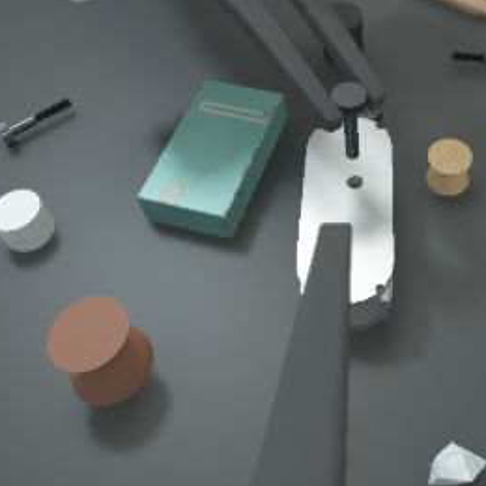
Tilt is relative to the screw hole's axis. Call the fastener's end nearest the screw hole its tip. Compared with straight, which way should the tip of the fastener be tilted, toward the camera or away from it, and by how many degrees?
Away from the camera, 2.6°
